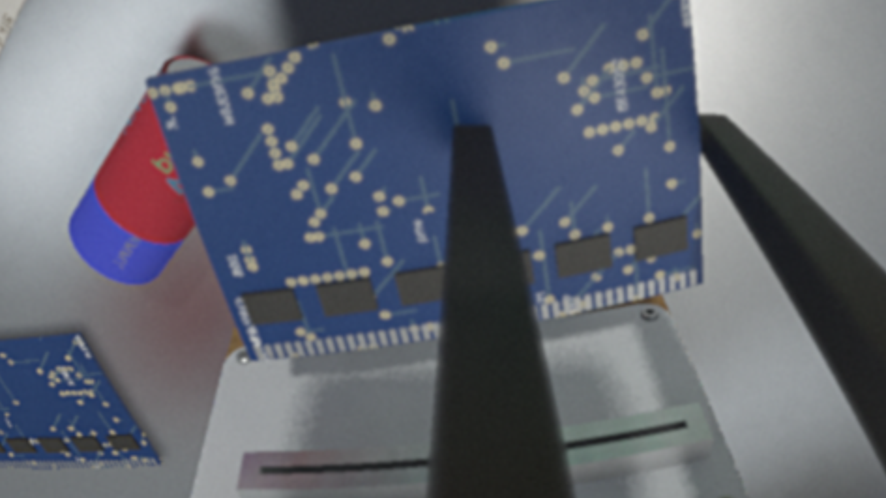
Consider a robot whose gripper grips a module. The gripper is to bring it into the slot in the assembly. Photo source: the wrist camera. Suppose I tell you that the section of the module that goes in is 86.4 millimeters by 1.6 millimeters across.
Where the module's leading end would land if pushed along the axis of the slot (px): (483, 427)
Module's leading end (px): (475, 330)
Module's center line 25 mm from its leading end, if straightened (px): (465, 221)
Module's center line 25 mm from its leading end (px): (452, 221)
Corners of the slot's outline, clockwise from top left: (266, 466), (678, 421), (681, 429), (265, 474)
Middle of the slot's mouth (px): (474, 457)
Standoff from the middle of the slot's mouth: 28 mm
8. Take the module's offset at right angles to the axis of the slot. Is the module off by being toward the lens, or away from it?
Away from the lens, 8 mm.
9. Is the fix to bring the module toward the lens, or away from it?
Toward the lens, 8 mm.
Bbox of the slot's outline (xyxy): [265, 421, 681, 474]
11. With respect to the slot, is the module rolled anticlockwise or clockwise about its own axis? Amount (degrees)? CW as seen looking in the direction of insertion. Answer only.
1 degree clockwise
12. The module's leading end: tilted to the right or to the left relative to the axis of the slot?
Right
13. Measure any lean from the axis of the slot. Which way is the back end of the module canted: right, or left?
It's canted left.
